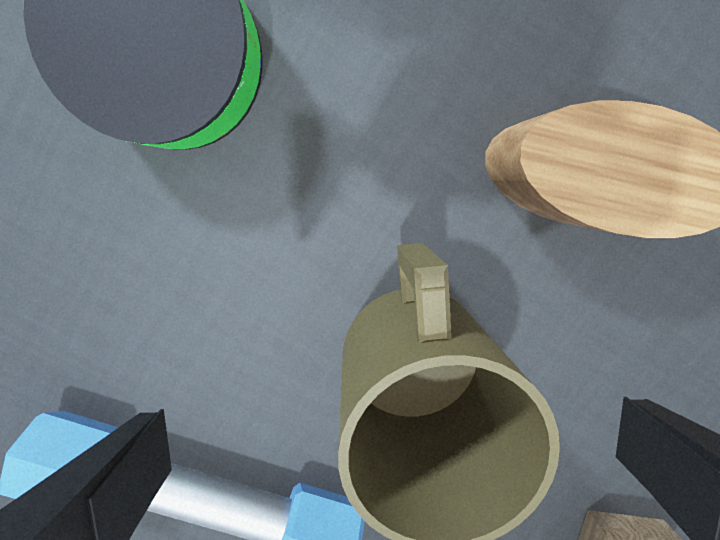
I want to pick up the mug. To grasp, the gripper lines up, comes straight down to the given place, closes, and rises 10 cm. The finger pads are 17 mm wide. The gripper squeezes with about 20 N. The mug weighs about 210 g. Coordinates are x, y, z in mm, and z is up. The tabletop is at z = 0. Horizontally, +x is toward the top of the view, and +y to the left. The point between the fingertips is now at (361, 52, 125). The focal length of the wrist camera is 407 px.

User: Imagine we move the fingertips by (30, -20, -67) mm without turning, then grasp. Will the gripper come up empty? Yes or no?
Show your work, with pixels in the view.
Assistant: Open fingertips: (288, 262) and (570, 257)
Their height above the table: 58 mm
Way in: clear.
The fingers overlap it by 17 mm from their tips.
Width at the pads: 11 mm
Once gripped, the pads press on it head-on.
Weight: about 210 g
Center of mass: (423, 376), 57 mm horizontally from the middle of where it's gripped
The pads can hold that.
Answer: No
